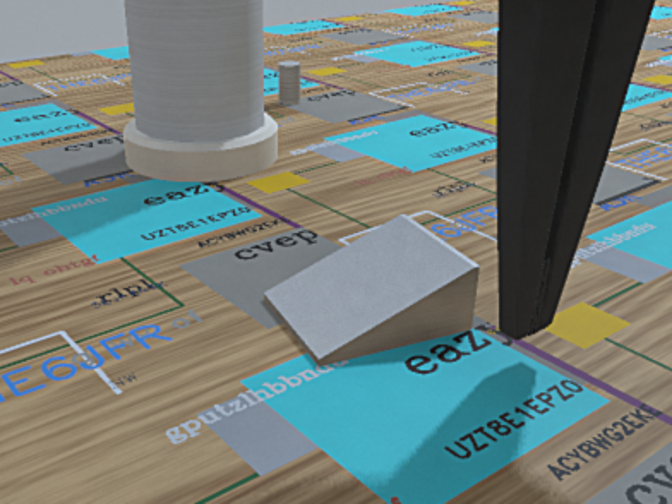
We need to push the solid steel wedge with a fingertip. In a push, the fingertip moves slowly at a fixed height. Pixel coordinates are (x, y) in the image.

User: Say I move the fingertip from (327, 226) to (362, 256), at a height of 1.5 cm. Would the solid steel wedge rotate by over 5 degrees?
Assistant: No.
